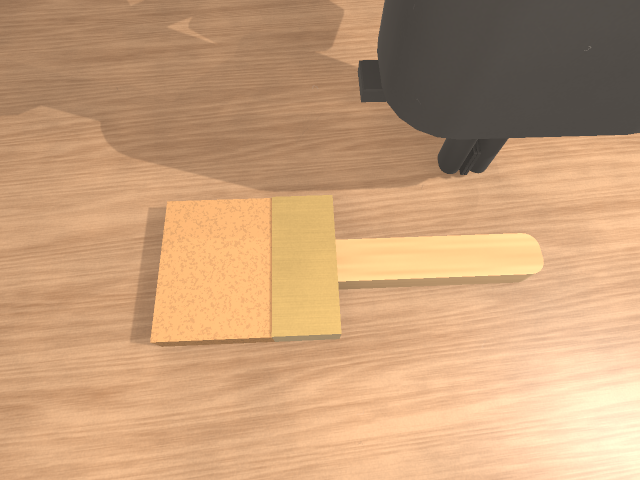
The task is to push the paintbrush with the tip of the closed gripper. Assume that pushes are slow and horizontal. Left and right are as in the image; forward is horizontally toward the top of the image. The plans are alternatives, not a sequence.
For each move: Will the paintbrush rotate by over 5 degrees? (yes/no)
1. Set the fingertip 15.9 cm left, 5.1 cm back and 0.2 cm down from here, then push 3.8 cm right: no
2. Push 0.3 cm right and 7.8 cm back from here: yes
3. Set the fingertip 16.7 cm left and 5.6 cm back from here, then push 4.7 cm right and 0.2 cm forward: no
